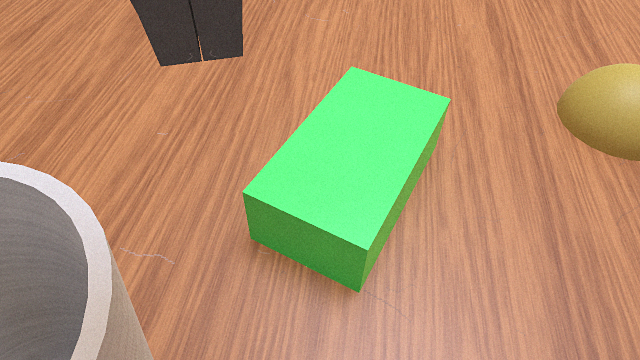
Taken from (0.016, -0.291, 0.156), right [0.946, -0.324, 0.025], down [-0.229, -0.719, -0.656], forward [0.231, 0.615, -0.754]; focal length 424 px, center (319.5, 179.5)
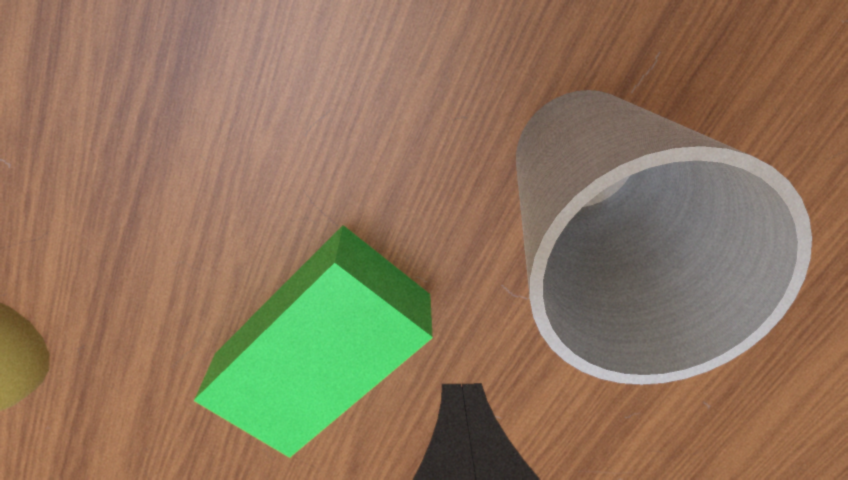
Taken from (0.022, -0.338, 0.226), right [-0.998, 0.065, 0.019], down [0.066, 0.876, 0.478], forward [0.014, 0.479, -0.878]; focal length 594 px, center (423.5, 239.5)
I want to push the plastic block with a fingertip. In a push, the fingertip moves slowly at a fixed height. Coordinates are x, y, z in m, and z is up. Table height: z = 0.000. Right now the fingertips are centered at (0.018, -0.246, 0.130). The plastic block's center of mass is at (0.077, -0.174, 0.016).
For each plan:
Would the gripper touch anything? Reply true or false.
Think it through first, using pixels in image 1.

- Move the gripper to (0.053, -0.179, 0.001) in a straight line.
Path of the gripper's tip: (199, 42) to (308, 206)
Height above the table: 0.130 m to 0.001 m
After 0.115 m, a finger hits the plastic block at (307, 185).
Answer: true
